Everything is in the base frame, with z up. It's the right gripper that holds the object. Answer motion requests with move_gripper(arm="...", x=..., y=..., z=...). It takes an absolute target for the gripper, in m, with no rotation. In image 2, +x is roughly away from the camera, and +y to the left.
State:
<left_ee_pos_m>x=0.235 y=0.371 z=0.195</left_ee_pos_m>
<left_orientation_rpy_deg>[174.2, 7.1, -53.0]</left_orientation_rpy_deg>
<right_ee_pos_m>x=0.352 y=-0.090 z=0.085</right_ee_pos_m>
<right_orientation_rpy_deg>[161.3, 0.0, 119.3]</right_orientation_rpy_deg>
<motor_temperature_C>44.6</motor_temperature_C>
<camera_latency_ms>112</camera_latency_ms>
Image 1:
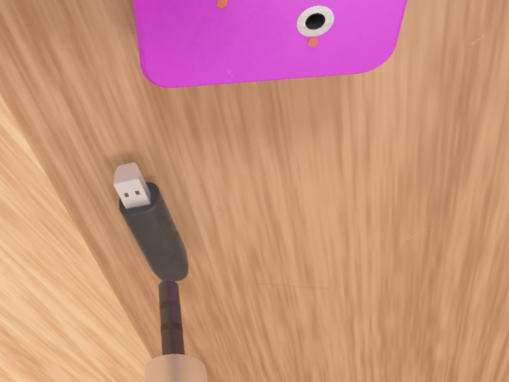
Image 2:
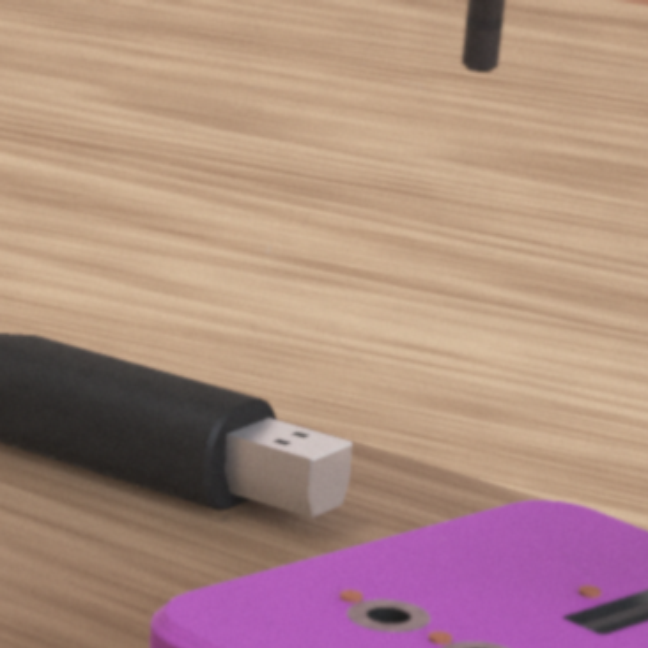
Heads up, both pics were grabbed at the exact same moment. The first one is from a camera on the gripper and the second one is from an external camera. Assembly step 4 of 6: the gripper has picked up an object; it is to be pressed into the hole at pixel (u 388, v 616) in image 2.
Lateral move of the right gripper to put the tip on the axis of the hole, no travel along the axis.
move_gripper(arm="right", x=0.310, y=-0.085, z=0.085)
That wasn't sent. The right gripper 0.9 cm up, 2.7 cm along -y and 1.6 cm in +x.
move_gripper(arm="right", x=0.368, y=-0.117, z=0.094)
